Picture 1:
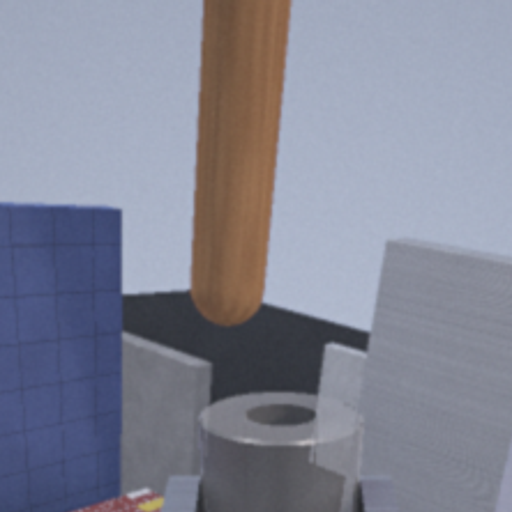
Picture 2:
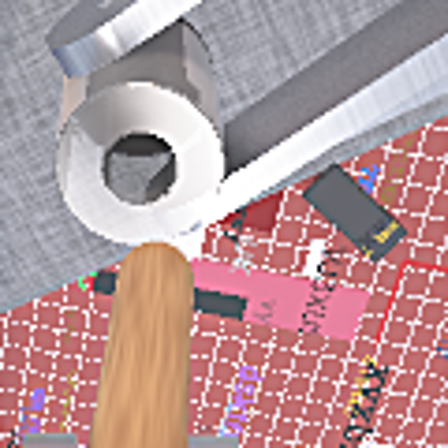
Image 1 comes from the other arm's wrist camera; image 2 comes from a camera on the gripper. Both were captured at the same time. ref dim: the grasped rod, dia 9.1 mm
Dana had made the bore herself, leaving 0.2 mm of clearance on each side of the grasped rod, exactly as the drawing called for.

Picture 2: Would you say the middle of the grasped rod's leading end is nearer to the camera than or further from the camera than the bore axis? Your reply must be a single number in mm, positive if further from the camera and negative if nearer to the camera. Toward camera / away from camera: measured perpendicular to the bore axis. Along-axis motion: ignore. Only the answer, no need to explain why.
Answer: 7.1
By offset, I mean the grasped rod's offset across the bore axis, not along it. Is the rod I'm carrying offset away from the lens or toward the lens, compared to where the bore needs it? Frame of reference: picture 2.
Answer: It's offset away from the lens.
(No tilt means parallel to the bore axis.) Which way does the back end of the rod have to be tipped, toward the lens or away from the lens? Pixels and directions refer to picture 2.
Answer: Away from the lens
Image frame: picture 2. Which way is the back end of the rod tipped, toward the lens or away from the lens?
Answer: Toward the lens
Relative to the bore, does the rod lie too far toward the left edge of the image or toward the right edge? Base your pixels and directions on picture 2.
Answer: It lies too far toward the right edge.
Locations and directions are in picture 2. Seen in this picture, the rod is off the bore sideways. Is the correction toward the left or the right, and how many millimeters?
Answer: Toward the left, 2.0 mm
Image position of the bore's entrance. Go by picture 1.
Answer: [281, 414]
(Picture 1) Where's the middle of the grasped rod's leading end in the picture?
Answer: [224, 324]
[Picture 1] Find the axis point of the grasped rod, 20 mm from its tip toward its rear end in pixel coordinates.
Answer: [237, 139]
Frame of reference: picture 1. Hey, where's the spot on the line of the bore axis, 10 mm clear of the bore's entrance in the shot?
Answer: [282, 336]
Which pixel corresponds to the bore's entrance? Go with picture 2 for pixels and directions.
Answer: [139, 169]
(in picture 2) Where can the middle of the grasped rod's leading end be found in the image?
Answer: [157, 264]
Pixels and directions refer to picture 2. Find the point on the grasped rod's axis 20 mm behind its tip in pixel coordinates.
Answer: [148, 343]
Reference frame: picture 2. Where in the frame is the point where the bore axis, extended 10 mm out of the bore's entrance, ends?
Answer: [139, 206]
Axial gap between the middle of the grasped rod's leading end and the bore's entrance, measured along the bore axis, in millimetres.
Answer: 11.1 mm
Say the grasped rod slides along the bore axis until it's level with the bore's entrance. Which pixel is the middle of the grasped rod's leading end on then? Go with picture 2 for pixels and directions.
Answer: [156, 221]
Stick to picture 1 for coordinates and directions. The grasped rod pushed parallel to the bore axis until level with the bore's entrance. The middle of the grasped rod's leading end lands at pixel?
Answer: [227, 410]
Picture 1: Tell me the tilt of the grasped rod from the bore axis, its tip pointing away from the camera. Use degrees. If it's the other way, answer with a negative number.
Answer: -1
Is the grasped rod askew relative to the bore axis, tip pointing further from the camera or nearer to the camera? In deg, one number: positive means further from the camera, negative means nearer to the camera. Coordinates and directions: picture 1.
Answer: -1
